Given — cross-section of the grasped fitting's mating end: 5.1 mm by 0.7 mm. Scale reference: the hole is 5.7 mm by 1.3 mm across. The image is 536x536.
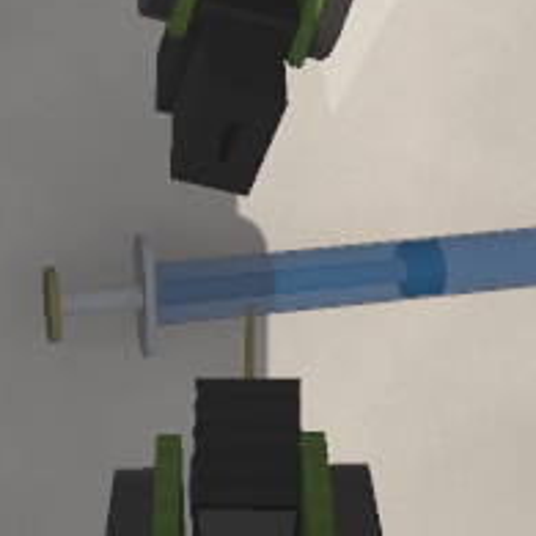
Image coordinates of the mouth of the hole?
(228, 141)
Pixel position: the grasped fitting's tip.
(249, 323)
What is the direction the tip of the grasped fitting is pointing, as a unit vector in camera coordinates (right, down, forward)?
[0.03, -0.50, 0.86]
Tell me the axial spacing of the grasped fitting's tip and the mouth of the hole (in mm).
29.0 mm
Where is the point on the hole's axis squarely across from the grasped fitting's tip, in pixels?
(233, 364)
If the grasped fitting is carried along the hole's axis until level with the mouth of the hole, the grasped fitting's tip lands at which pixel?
(242, 103)
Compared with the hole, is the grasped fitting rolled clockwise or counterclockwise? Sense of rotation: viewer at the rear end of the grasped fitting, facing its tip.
counterclockwise
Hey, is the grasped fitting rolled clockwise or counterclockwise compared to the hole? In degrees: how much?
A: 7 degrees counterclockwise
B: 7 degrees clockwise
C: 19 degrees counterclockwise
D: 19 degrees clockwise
C
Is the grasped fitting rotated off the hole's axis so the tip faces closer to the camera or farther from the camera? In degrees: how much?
farther, 1 degree
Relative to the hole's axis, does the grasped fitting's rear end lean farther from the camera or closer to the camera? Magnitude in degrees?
closer, 1 degree
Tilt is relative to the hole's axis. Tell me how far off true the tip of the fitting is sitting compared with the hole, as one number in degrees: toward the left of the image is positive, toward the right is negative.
-2°
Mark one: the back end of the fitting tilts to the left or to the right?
left
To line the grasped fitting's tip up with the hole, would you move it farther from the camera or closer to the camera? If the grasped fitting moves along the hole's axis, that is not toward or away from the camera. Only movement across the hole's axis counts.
farther
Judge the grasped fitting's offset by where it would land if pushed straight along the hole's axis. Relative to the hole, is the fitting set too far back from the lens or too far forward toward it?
Too far forward toward the lens, 4.9 mm.
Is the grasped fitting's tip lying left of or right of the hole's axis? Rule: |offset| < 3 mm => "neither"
neither
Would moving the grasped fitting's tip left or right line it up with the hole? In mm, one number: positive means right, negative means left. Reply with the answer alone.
-1.5
